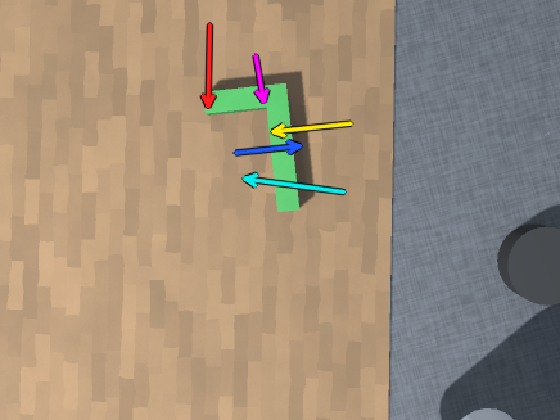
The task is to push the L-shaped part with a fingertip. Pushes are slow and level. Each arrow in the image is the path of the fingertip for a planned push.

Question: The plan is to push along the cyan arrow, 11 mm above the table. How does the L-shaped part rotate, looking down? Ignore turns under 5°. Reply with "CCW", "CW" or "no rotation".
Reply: CW
